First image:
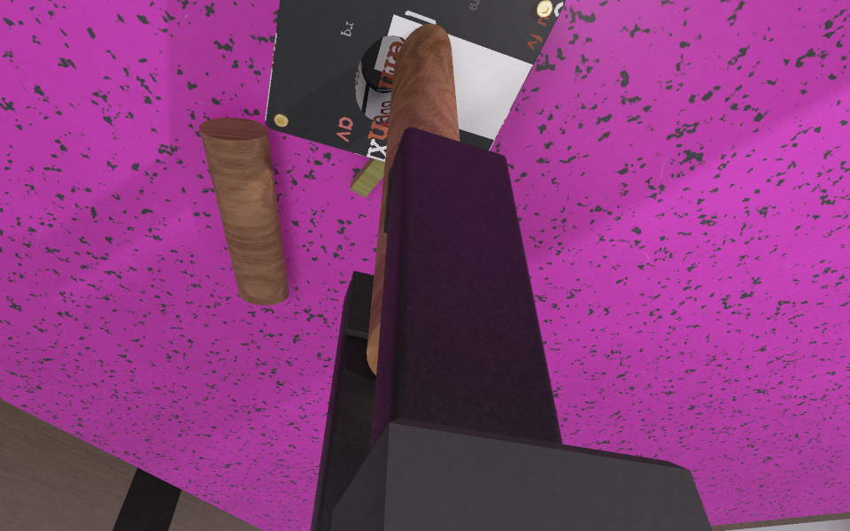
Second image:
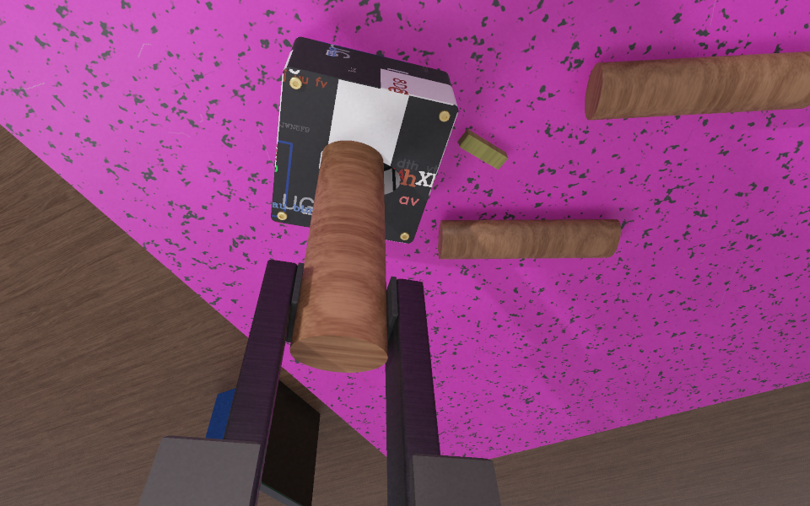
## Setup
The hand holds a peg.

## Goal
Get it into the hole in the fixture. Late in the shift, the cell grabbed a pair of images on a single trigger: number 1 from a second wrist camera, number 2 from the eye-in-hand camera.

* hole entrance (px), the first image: (386, 81)
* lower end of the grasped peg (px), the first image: (422, 67)
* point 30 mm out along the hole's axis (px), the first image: (380, 130)
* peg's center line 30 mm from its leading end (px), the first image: (421, 116)
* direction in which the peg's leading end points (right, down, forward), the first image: [0.00, -0.72, 0.69]
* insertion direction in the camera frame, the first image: [0.00, -0.72, 0.69]
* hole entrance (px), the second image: (368, 177)
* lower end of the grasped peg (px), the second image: (353, 158)
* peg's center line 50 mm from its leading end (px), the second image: (348, 229)
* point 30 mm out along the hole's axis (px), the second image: (367, 217)
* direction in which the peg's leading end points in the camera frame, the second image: [-0.04, -0.67, 0.74]
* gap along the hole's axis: 0.001 m
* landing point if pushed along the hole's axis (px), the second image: (353, 156)
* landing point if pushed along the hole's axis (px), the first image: (422, 65)
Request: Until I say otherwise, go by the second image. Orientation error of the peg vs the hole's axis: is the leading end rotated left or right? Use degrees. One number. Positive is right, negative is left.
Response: 0
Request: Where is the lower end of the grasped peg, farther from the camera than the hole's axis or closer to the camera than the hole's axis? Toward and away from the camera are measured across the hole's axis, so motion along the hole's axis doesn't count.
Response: closer
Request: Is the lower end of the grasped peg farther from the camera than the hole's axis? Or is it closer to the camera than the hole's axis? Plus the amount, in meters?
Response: closer, 0.011 m
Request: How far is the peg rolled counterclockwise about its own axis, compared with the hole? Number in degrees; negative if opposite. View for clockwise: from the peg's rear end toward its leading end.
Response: 0
